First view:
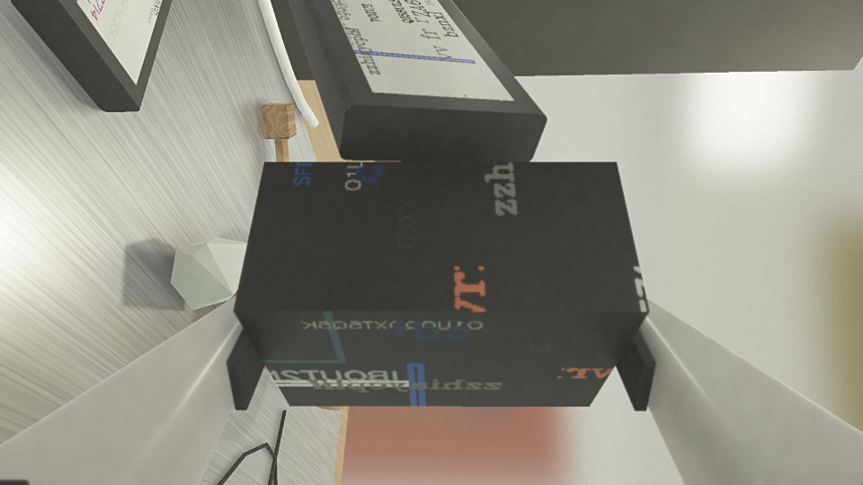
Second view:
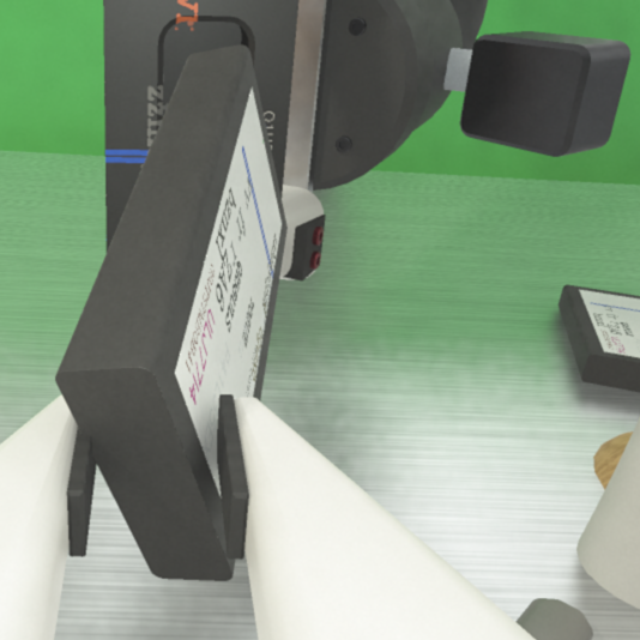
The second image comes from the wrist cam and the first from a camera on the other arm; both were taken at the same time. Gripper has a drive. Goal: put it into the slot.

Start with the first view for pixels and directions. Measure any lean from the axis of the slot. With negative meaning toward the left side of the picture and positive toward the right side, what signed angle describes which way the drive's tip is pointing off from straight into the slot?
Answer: +17°

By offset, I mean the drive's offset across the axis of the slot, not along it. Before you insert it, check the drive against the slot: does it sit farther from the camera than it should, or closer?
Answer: Closer

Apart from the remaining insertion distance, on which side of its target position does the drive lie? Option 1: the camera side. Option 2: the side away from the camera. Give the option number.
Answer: 1

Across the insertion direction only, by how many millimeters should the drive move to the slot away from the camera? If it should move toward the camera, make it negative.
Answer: +6.5 mm

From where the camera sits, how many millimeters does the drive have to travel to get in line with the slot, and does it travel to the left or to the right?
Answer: 1.8 mm, to the left

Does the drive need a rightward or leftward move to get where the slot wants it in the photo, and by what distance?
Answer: Leftward, 1.8 mm

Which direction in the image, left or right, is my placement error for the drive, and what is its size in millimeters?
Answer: Right, 1.8 mm

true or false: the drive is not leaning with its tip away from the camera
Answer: true

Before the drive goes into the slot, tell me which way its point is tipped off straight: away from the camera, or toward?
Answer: Toward

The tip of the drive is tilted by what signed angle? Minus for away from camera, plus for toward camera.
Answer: +12°
